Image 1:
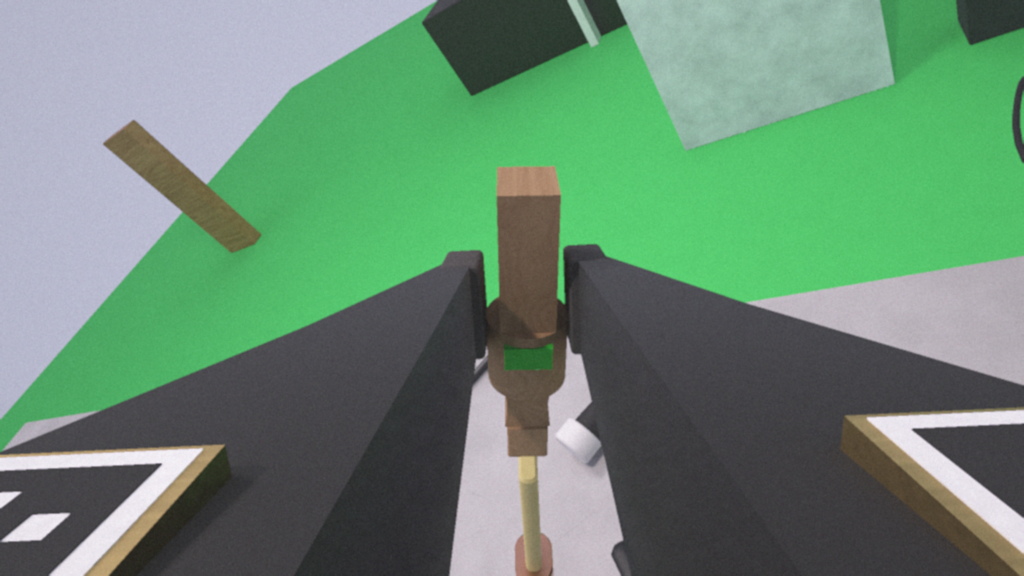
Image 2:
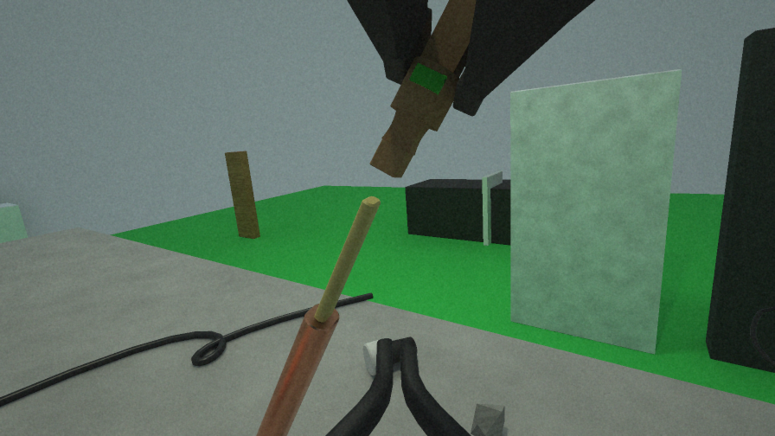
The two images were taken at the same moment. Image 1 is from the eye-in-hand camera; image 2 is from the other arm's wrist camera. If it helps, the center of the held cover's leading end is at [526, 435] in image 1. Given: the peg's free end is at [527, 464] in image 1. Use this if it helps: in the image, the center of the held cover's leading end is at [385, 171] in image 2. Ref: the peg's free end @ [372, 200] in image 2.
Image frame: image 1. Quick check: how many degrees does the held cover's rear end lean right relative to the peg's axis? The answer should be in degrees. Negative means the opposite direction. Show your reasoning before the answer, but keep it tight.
Leading end at [526, 435]
50 mm back along its center line: [527, 256]
If it were straight, that would be at [517, 281]
The difference has a component of 11.8 px right
At about 5.1 px/mm, that's 11.8 / 5.1 = 2.3 mm
Its rear end leans asin(2.3 / 50) = 3° that way, so its leading end points left
Final answer: 3
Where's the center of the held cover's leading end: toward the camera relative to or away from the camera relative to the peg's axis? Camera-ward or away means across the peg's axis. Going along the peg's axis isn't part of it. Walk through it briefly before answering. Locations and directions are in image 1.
Image 1: leading end at [526, 435], peg at [527, 464]
Image 2: leading end at [385, 171], peg at [372, 200]
Let g be the gap along the axis, d the offset away from image 1's camera, and s the offset to the right in image 1
s ≈ 0.1 mm
In image 1 it looks 7.0 mm out along the axis: 0.53 g + 0.85 d = 7.0
In image 2 it looks 10.8 mm out along the axis: 0.95 g + 0.31 d - 0.07 s = 10.8
Solving: g = 10.9 mm, d = 1.4 mm
Final answer: Away
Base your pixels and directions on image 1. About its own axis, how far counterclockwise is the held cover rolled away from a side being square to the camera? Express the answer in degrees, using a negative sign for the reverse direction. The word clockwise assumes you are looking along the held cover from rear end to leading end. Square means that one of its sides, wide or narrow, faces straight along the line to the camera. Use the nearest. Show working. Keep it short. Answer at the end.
Across its leading end, its midline runs from [507, 435] to [545, 434]
Square to the camera, that would run from [507, 434] to [545, 435]
So it's rolled about 2° counterclockwise
Final answer: 2
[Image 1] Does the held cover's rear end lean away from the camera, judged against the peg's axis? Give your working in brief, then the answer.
Leading end at [526, 435]
50 mm back along its center line: [527, 256]
If it were straight, that would be at [517, 281]
The difference has a component of 27.6 px away from the camera
At about 3.25 px/mm, that's 27.6 / 3.25 = 8.5 mm
Its rear end leans asin(8.5 / 50) = 10° that way, so its leading end points toward the camera
Final answer: Yes
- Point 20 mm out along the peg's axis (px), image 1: [524, 417]
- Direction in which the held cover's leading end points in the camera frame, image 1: [0.01, 0.85, 0.53]
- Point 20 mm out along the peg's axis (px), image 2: [395, 147]
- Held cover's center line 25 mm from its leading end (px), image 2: [421, 104]
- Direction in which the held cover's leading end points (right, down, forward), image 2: [-0.46, 0.87, 0.19]
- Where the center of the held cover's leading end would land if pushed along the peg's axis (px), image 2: [374, 199]
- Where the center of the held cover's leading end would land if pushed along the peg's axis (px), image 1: [528, 459]
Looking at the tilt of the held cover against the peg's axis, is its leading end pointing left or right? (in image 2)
Left
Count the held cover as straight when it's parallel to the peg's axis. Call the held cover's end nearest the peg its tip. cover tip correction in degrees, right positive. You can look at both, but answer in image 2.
5
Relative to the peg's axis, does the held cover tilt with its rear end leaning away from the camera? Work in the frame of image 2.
Yes
